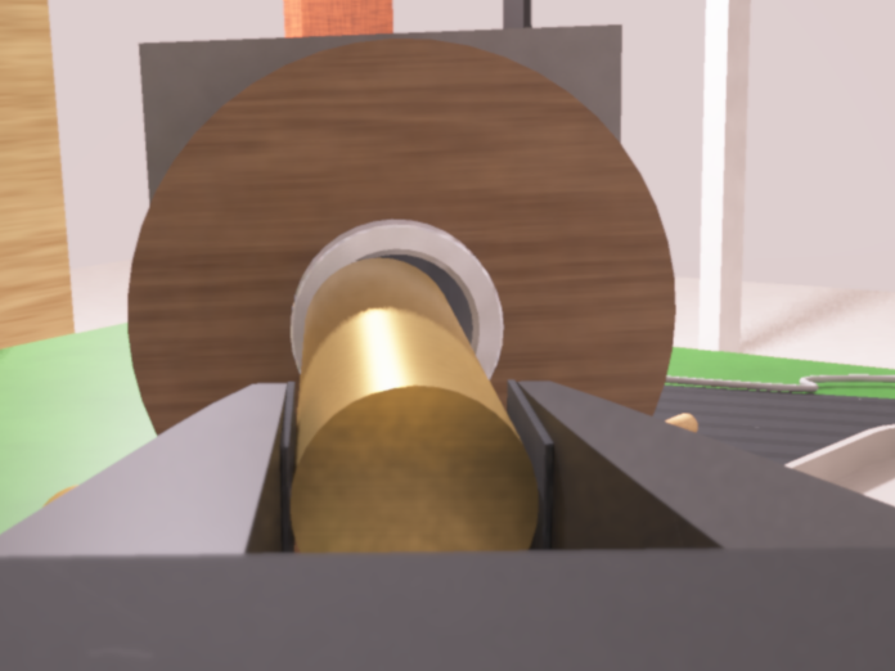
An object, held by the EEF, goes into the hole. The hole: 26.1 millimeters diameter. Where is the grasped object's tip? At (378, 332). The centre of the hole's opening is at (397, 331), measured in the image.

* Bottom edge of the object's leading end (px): (378, 404)
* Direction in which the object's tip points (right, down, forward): [-0.01, -0.23, 0.97]
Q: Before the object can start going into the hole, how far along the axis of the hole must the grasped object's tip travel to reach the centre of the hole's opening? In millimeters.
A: Unclear when looking along the axis: probably 0 to 13 mm. A side view would help.
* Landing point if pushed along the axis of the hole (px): (378, 330)
